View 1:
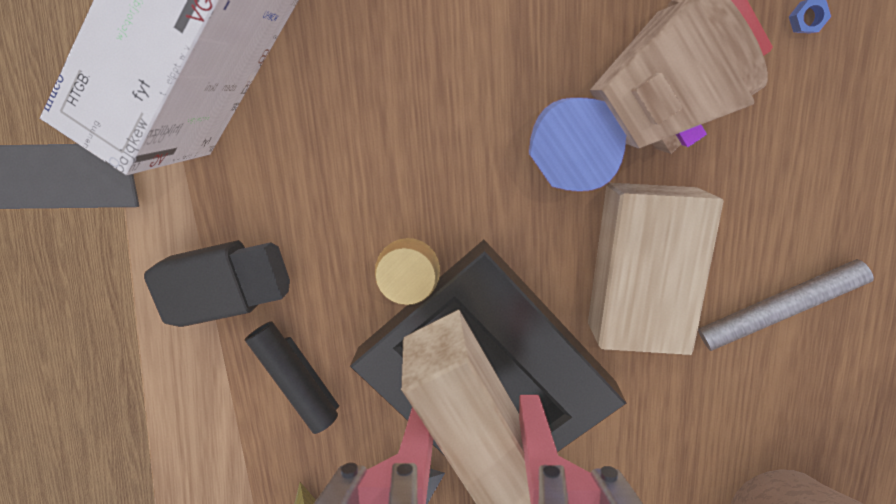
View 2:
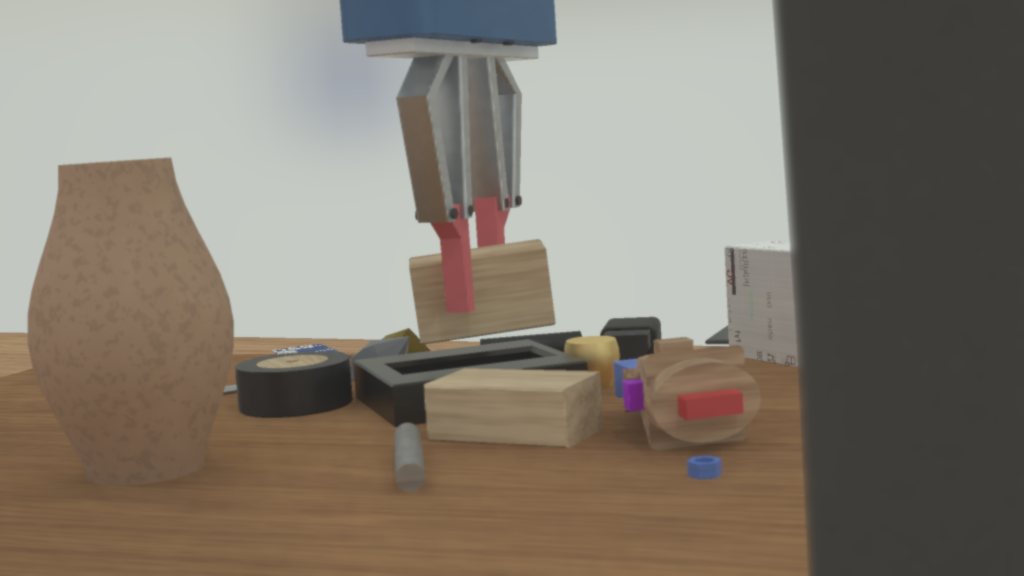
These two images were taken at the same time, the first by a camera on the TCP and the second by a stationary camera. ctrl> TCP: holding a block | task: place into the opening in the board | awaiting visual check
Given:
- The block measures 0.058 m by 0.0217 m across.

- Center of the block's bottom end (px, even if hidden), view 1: [468, 385]
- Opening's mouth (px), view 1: [483, 383]
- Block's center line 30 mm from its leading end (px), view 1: [478, 438]
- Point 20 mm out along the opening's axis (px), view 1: [484, 413]
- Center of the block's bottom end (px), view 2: [486, 329]
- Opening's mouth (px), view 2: [470, 359]
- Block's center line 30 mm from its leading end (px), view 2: [477, 262]
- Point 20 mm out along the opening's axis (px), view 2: [466, 313]
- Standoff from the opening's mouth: 12.0 mm
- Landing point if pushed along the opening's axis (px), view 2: [488, 357]
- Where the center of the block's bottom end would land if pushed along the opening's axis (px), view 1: [469, 368]
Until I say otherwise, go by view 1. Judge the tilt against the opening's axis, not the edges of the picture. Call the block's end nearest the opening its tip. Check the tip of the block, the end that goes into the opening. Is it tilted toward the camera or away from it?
Toward the camera
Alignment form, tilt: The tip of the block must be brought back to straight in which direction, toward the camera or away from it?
The tip must be brought back 2° away from the camera.
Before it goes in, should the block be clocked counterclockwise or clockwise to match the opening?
counterclockwise
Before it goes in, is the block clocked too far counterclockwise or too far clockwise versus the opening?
clockwise
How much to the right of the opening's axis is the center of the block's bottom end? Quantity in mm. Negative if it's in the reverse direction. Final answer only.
-5.6
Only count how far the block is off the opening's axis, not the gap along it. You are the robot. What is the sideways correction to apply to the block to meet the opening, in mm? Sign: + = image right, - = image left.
+5.6 mm
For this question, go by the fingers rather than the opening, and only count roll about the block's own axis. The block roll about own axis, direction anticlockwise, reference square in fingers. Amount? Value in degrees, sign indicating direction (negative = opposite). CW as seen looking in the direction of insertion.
26
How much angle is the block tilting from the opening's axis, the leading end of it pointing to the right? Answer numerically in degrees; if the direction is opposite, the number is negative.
-6
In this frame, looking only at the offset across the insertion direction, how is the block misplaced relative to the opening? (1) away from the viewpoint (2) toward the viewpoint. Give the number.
2
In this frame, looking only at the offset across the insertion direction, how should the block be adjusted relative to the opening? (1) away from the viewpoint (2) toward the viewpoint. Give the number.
1
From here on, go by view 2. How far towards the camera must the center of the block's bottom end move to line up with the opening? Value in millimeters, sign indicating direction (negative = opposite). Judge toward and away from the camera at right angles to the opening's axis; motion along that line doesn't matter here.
2.5
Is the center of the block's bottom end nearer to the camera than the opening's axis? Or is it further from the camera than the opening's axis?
Further
